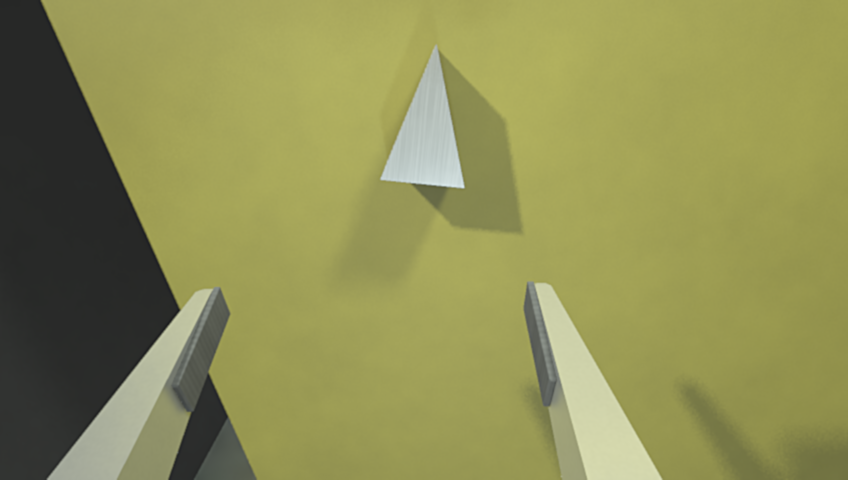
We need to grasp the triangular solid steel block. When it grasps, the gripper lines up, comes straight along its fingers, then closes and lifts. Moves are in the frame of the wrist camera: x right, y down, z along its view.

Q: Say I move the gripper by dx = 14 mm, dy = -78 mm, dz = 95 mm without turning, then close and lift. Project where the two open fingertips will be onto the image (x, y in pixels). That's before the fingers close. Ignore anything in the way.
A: [344, 92] and [513, 89]

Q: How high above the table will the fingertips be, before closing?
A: 17 mm

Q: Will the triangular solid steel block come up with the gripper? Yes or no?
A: Yes

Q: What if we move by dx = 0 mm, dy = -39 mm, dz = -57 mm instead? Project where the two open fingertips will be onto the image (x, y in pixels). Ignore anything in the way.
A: [57, 55] and [611, 42]
